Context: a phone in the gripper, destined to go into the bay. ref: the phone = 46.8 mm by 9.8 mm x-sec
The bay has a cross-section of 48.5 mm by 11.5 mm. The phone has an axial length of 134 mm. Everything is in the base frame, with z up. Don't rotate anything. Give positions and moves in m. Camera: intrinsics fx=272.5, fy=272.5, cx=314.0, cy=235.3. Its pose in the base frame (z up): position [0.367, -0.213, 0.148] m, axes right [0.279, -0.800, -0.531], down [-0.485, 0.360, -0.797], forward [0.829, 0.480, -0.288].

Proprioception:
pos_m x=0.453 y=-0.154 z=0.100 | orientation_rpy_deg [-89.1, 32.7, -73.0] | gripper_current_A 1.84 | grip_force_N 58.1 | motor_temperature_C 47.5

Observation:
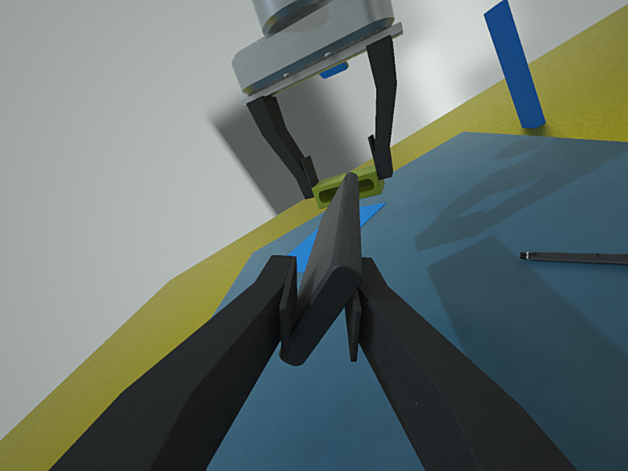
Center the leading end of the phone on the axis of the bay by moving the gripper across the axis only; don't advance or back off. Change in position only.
x=0.000 y=0.000 z=0.000
